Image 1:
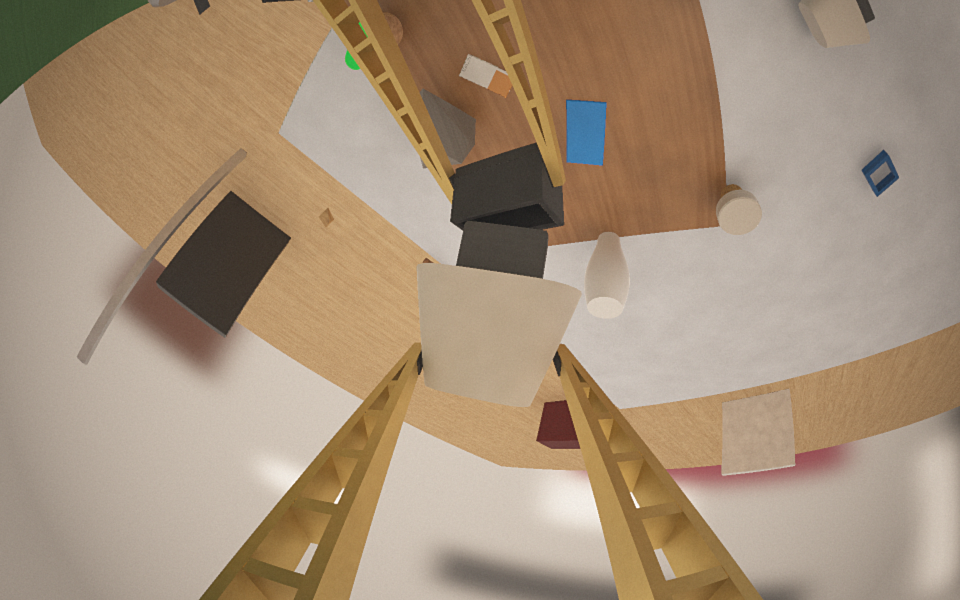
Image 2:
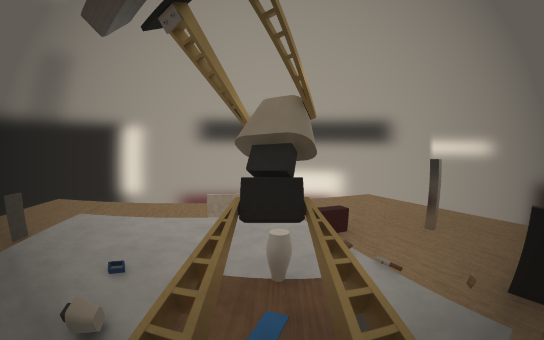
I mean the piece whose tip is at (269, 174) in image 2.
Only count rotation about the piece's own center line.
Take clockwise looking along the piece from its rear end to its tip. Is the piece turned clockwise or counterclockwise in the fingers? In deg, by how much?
Counterclockwise, 8.8°
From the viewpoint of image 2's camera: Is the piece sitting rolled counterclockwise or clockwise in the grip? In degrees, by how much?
Clockwise, 8.8°
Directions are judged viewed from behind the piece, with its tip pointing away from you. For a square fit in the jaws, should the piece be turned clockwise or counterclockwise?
Clockwise
